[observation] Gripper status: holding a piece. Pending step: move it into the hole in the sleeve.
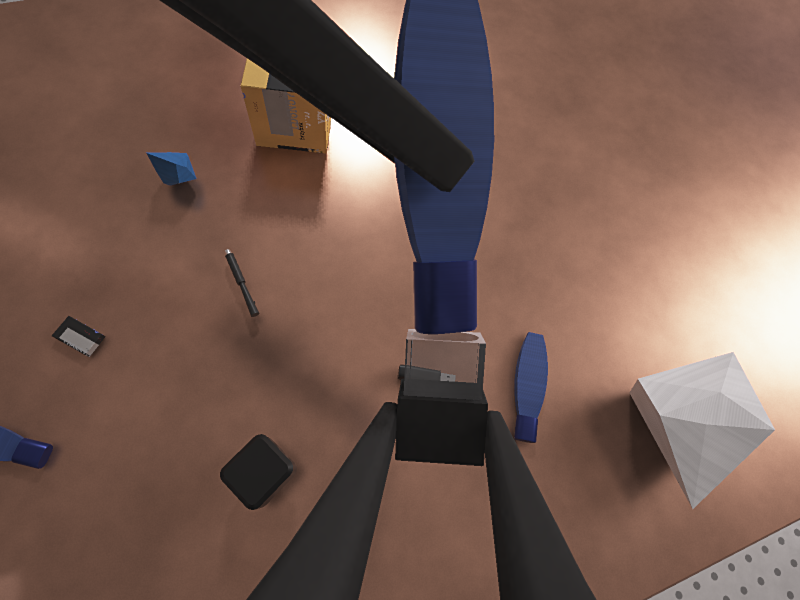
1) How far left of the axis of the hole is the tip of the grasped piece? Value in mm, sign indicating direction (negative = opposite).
0
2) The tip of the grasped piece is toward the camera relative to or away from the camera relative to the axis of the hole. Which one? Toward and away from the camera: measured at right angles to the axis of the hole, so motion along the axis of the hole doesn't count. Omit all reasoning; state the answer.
toward
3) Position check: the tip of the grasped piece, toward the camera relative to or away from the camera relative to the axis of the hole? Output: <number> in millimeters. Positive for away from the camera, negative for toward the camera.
-11
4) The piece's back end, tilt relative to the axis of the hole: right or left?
left
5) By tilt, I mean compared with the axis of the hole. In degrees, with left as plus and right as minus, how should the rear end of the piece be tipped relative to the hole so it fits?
-4.0°
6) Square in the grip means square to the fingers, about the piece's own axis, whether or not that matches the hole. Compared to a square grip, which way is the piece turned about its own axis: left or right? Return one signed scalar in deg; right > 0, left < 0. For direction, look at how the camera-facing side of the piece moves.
20.3
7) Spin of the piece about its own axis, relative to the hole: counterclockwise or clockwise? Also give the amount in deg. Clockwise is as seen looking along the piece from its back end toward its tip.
counterclockwise, 20.3°
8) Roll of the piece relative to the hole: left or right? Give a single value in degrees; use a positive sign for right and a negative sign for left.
20.3
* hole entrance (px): (445, 335)
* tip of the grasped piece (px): (446, 329)
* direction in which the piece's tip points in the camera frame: [0.03, 0.99, 0.14]
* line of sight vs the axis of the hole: 78.1°
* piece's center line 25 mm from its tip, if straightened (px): (451, 232)
